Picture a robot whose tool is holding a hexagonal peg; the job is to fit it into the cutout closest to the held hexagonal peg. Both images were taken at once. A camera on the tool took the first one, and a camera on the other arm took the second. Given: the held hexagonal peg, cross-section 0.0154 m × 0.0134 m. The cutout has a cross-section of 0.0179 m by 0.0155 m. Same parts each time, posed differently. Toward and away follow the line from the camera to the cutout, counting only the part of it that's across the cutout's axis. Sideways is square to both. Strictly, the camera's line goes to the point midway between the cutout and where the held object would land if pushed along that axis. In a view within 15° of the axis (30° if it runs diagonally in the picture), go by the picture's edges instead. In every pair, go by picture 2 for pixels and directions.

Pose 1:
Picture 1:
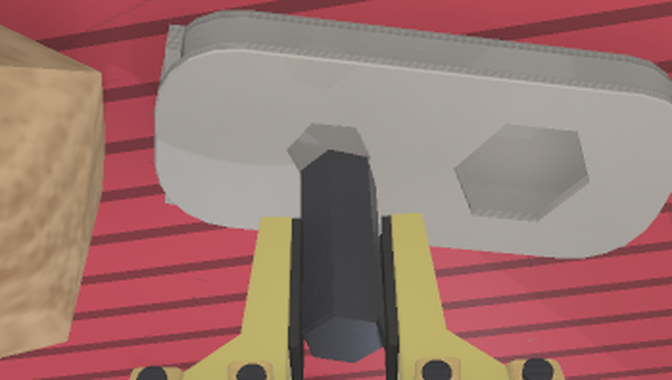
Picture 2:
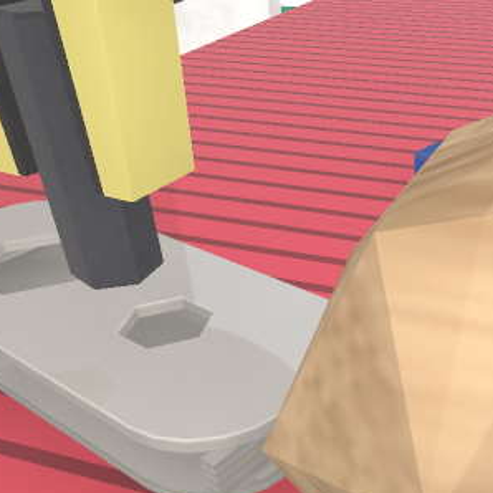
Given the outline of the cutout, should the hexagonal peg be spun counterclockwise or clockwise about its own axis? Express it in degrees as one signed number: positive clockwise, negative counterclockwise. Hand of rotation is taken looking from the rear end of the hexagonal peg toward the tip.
-8
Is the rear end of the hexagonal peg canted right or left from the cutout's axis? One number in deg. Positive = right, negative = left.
0
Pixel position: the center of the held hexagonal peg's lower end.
(118, 271)

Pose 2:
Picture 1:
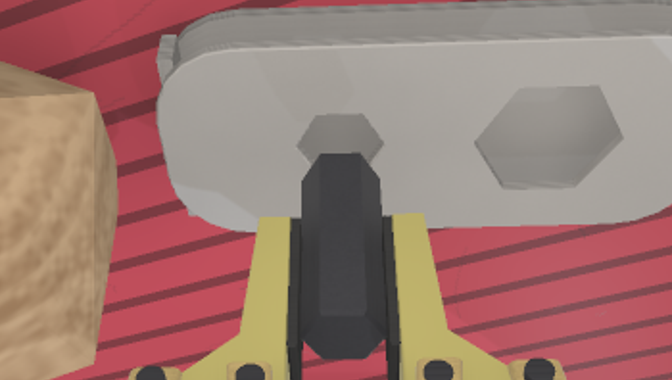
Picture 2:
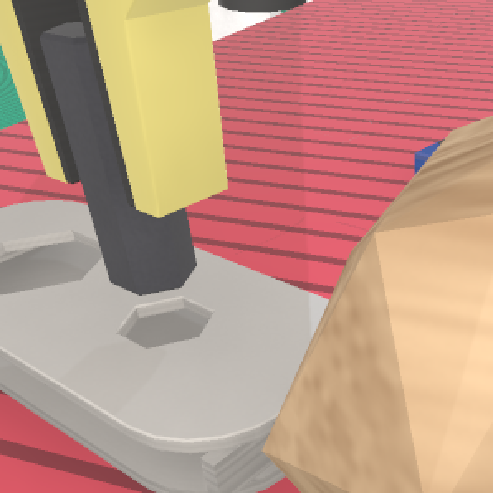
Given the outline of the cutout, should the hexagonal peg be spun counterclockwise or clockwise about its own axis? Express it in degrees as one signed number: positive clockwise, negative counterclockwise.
0
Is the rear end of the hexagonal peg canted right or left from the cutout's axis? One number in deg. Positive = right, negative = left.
0
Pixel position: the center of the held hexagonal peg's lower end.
(155, 276)
